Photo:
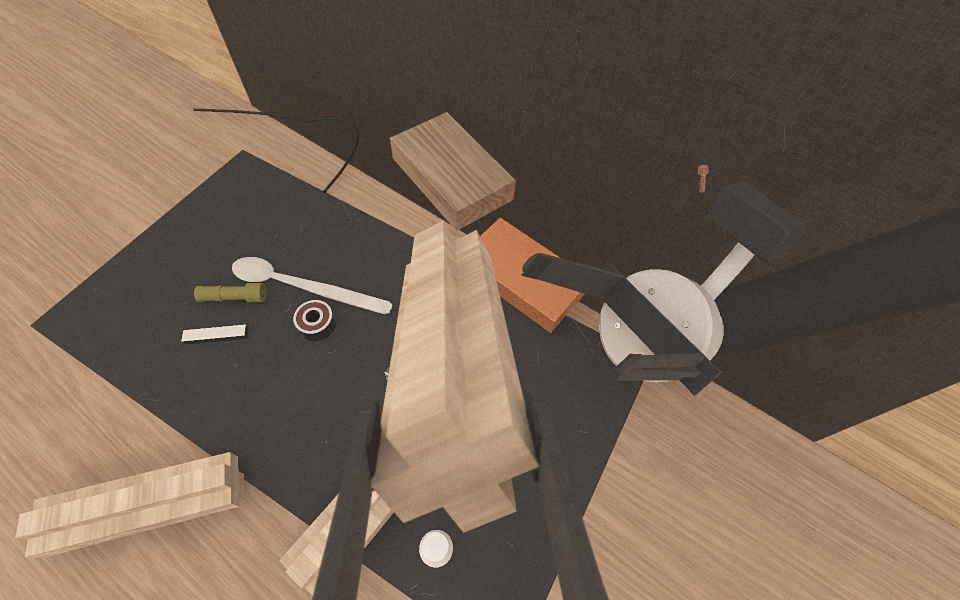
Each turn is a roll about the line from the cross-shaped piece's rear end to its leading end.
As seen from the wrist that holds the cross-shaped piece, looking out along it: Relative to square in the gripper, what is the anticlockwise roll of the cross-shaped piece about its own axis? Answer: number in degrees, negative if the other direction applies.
27
